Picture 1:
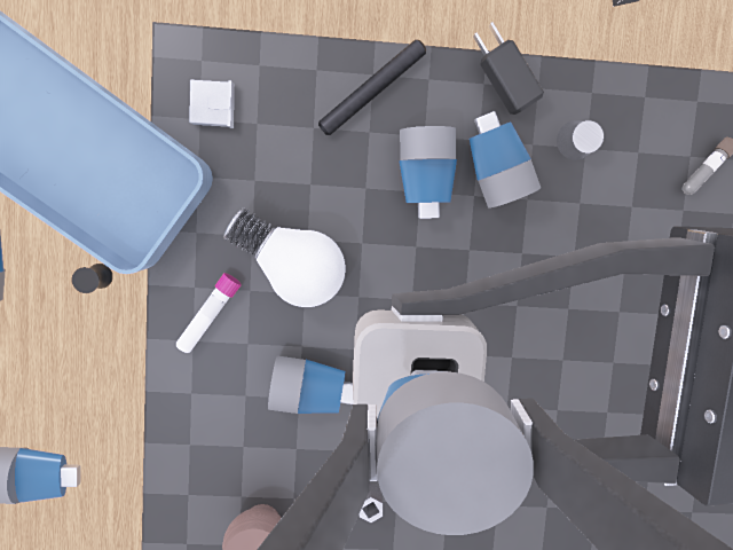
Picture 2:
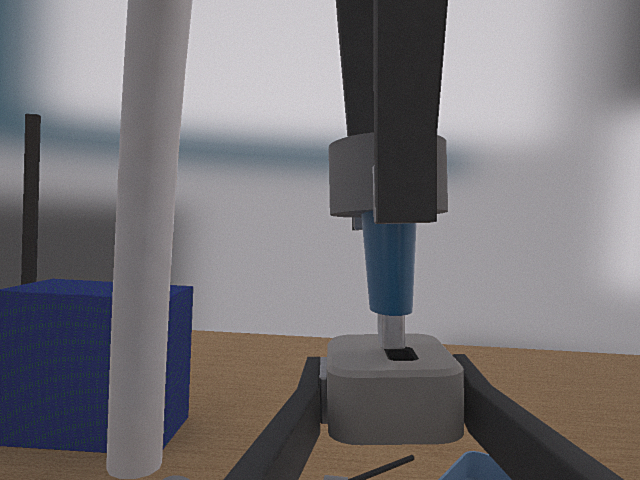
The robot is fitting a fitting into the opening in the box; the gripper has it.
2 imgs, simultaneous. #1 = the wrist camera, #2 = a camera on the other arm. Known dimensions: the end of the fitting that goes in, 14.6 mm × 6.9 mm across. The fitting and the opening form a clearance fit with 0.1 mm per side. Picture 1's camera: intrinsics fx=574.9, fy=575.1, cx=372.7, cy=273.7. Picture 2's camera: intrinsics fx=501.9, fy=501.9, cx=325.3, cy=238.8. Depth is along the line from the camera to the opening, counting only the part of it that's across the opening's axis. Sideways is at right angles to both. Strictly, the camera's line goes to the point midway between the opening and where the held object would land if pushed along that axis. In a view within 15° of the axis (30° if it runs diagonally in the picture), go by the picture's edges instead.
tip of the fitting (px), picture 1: (431, 379)
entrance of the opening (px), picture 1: (434, 370)
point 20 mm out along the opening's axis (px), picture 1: (444, 392)
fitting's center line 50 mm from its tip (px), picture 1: (450, 451)
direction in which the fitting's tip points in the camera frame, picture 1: [0.00, -0.19, 0.98]
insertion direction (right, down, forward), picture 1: [-0.05, -0.19, 0.98]
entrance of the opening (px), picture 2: (400, 353)
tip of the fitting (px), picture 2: (391, 344)
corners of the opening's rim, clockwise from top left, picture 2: (385, 347), (408, 347), (417, 360), (391, 360)
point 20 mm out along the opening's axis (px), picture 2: (399, 286)
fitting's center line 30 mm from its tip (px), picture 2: (388, 244)
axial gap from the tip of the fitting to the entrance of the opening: 2.4 mm
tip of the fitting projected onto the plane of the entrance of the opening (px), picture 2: (391, 352)
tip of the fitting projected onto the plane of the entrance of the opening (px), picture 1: (430, 377)
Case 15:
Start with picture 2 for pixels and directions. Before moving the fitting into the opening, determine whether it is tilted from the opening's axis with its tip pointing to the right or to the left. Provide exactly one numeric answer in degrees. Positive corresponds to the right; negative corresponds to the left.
+1
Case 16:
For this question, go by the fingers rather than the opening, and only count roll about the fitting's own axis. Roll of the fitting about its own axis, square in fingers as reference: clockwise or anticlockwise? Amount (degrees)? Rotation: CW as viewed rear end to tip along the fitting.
clockwise, 5°
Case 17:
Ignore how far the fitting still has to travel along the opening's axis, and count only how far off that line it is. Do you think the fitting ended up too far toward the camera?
No
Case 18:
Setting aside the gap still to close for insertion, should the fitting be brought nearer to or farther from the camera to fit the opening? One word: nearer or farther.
nearer
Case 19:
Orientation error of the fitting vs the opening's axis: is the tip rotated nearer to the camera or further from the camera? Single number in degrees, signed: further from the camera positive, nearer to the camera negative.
-3
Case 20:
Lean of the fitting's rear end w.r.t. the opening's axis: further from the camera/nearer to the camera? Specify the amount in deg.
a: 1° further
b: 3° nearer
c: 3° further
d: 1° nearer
c
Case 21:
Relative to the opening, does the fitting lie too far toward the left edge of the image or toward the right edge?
It lies too far toward the left edge.
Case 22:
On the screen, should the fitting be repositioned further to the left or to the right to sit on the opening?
It should be repositioned further to the right.
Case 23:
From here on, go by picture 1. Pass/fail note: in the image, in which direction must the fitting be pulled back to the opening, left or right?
Right
